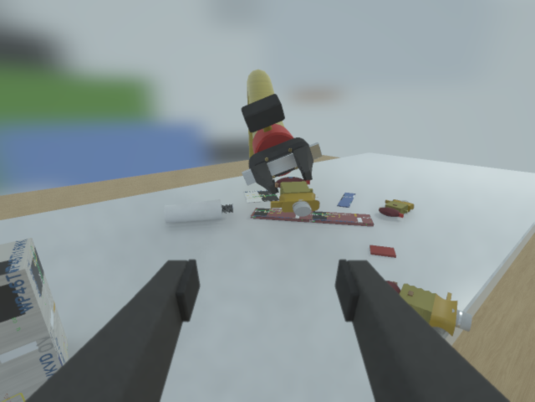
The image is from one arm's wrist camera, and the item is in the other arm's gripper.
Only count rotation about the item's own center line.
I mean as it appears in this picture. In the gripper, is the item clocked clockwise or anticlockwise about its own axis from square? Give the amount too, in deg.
20° clockwise
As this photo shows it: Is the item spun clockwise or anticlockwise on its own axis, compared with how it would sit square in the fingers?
clockwise
